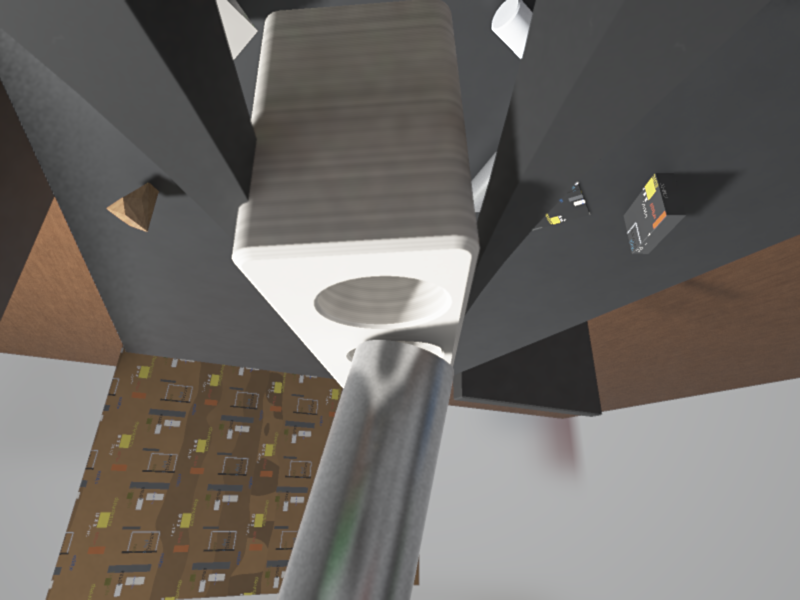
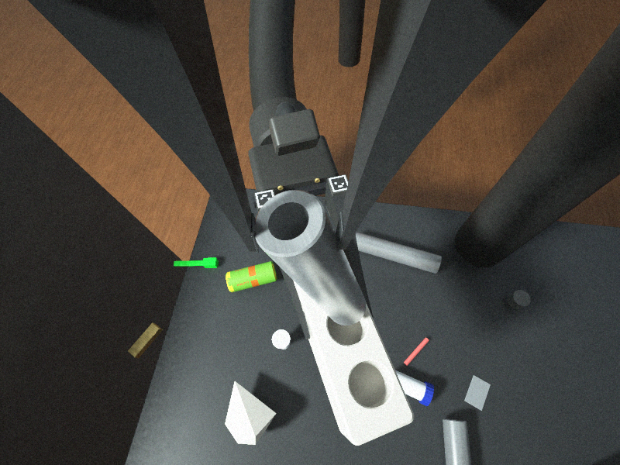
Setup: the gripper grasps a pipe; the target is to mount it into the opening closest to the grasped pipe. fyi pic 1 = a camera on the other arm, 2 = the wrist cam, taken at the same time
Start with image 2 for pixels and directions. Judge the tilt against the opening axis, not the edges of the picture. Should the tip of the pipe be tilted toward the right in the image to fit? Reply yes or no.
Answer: no

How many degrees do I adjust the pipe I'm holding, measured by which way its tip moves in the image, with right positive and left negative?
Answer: -16°

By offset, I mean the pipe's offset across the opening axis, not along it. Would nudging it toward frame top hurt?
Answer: Yes

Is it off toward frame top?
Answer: Yes

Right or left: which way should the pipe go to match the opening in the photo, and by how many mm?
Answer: Right, 0.8 mm
